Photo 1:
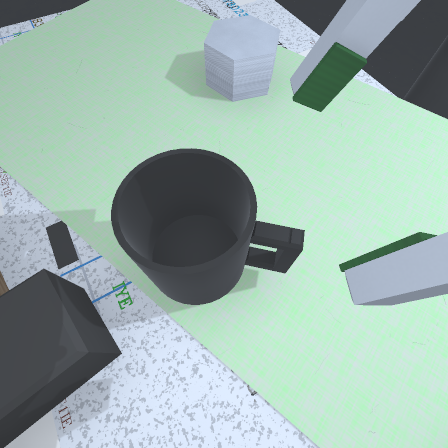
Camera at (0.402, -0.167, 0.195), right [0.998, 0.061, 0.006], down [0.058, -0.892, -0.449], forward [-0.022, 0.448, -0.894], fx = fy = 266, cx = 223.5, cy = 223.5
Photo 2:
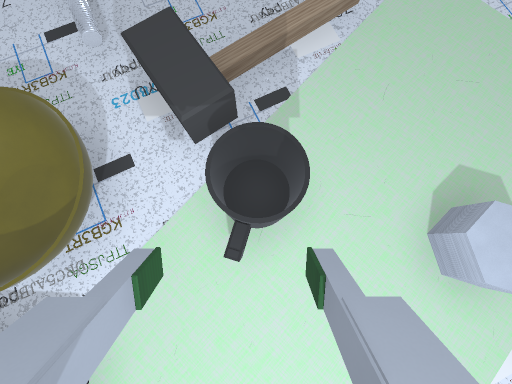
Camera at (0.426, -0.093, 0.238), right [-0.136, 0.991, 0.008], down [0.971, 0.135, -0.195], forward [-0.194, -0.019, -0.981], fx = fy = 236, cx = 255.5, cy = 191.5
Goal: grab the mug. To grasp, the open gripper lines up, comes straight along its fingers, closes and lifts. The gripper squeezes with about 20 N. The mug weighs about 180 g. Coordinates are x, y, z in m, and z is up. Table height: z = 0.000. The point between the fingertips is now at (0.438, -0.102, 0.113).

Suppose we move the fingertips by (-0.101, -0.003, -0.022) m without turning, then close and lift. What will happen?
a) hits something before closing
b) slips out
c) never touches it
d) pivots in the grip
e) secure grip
c
